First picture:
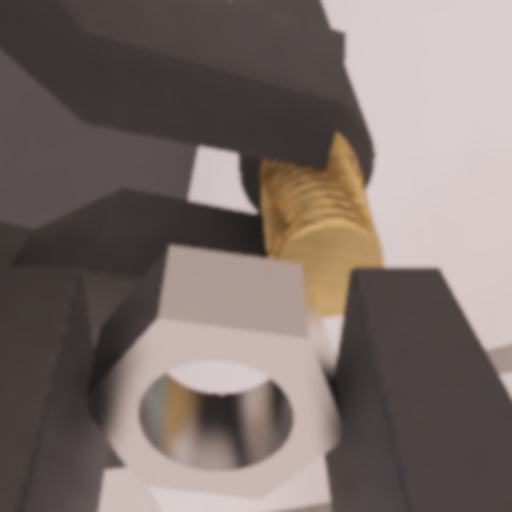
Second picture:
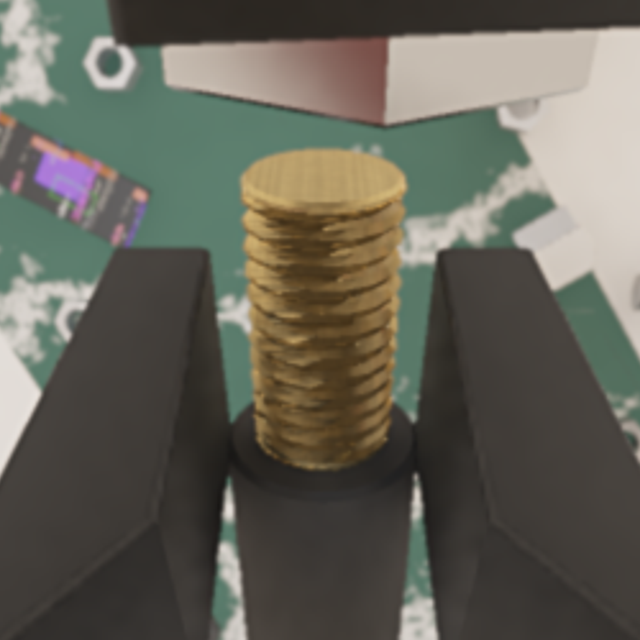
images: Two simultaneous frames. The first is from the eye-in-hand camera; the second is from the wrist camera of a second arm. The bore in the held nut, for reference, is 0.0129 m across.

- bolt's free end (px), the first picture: (327, 274)
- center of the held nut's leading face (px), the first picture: (220, 342)
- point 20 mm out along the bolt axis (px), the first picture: (355, 413)
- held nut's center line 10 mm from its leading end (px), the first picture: (215, 418)
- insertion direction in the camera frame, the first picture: [0.01, -0.71, 0.71]
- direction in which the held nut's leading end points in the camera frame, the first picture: [0.05, -0.71, 0.71]
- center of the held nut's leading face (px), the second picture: (370, 60)
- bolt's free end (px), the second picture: (323, 173)
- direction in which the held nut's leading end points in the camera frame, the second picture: [-0.01, 0.79, 0.61]
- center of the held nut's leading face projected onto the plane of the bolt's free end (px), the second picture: (364, 235)
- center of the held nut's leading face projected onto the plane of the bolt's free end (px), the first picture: (219, 282)

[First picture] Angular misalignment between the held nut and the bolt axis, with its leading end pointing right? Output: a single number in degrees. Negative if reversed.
2.2

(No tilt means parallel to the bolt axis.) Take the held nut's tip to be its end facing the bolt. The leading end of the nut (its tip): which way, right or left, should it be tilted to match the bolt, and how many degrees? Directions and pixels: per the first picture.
Left, 2.2°

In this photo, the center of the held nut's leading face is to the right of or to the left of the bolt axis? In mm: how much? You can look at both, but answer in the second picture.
right, 2.7 mm

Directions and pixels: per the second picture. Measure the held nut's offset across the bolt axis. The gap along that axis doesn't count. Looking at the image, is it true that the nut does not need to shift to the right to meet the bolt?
Yes

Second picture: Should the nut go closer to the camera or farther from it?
Farther

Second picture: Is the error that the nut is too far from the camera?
No
